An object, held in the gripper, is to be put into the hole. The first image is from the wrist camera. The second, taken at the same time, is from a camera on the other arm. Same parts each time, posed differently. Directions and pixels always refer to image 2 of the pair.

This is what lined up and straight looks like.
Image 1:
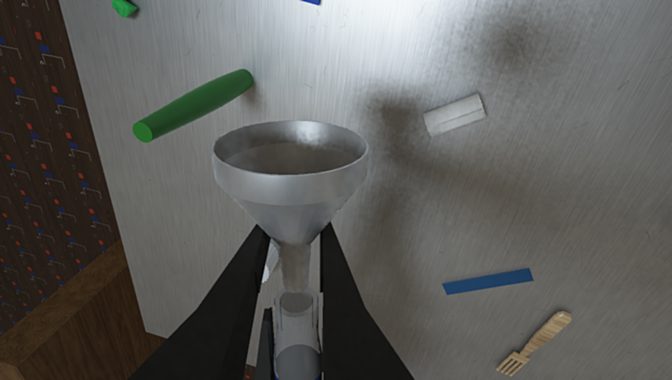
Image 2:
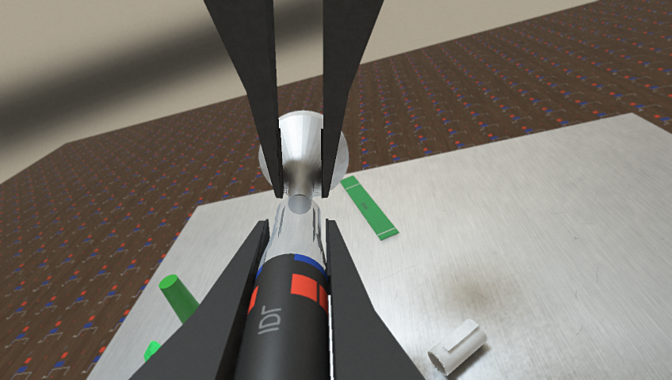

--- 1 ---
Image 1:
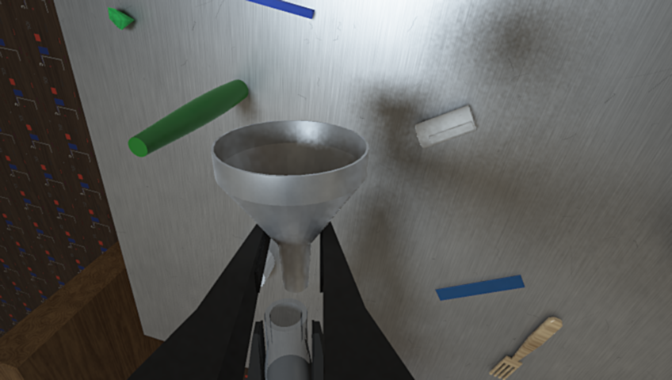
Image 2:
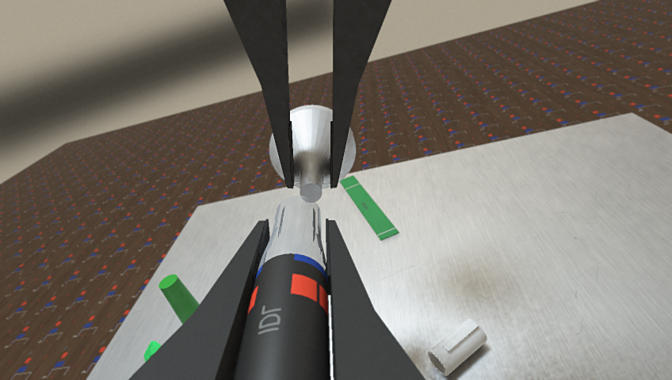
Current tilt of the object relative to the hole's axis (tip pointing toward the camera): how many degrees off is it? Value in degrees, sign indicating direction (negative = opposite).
0.0
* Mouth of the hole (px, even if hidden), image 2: (298, 214)
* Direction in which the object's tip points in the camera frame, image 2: [0.04, 0.46, -0.89]
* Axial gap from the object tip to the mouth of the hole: 19.8 mm

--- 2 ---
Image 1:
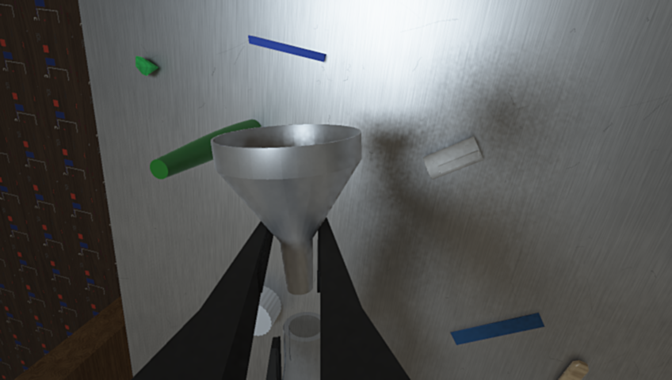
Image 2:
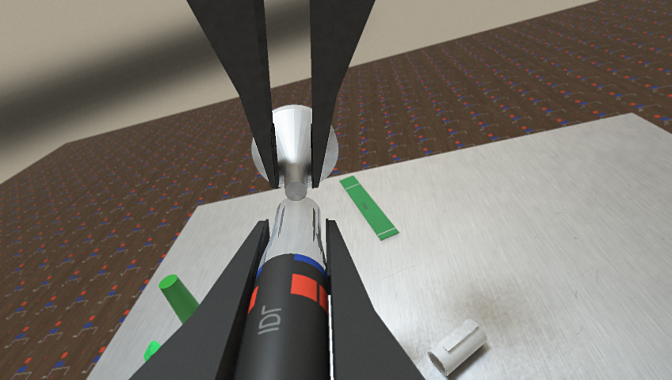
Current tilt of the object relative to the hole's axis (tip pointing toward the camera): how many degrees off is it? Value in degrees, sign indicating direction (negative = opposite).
0.9
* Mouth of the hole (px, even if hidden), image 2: (298, 214)
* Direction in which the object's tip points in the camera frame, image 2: [0.10, 0.45, -0.89]
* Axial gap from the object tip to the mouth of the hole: 21.0 mm

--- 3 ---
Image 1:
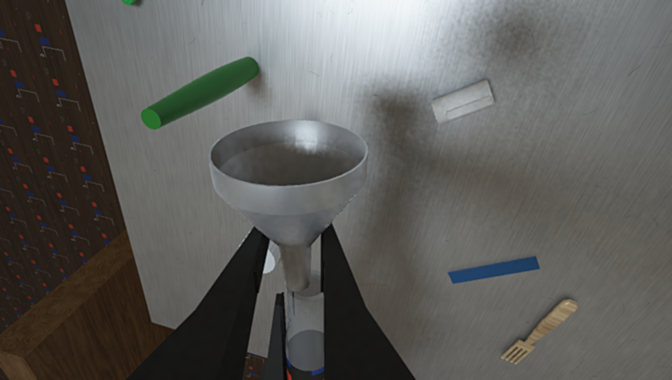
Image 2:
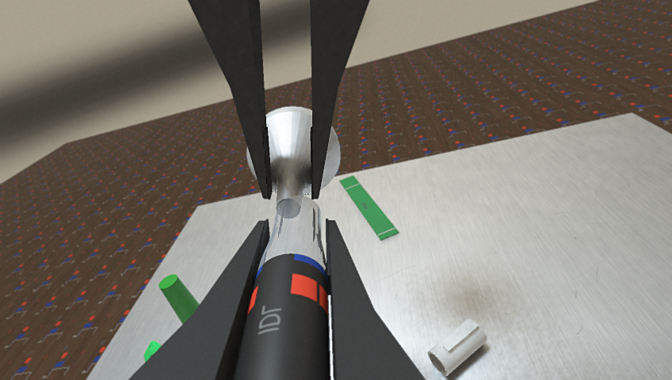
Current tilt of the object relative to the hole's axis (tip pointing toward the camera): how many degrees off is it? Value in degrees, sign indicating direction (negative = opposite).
-2.4
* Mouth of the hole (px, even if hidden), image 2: (298, 214)
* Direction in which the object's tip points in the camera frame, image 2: [0.05, 0.50, -0.86]
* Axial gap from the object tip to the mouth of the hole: 3.0 mm

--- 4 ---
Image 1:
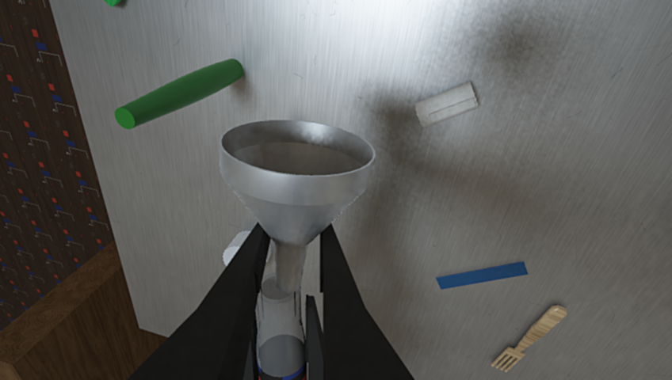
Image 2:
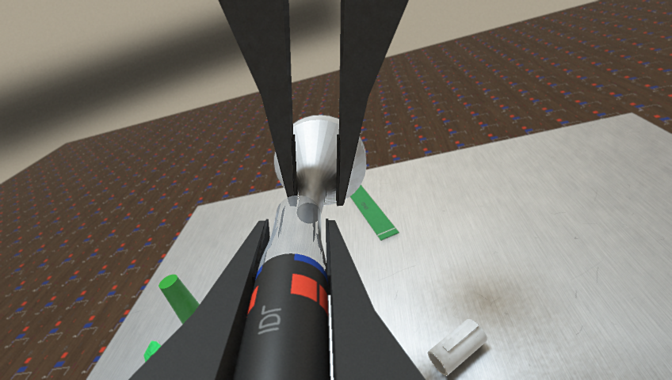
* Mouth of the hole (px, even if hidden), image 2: (298, 214)
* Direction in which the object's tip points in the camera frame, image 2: [-0.05, 0.45, -0.89]
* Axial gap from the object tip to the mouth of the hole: 1.6 mm

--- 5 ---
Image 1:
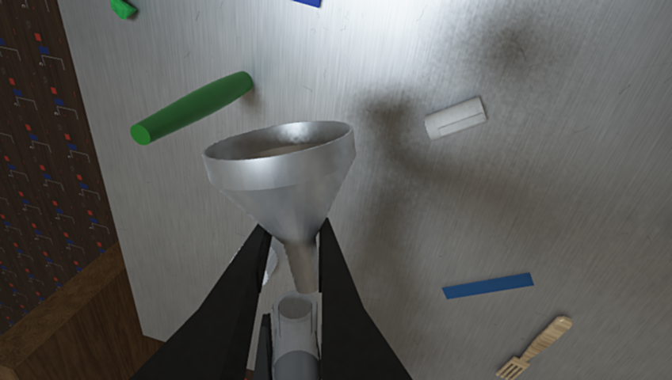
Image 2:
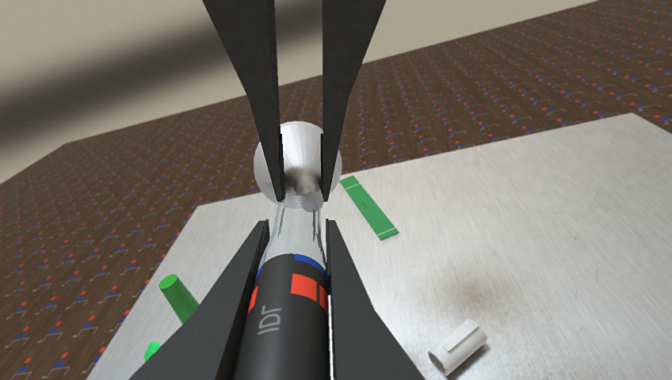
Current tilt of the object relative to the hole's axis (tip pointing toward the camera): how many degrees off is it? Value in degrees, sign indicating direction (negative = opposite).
7.6
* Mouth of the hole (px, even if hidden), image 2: (298, 214)
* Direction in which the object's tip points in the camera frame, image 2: [0.21, 0.35, -0.91]
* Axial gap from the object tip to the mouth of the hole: 11.9 mm
